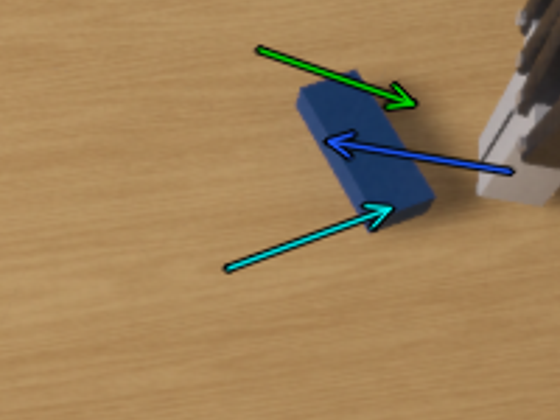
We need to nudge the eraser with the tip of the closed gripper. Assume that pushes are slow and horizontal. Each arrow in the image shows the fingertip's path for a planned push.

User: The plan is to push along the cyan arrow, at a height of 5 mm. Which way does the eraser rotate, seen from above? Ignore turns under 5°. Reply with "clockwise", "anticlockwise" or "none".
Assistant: anticlockwise
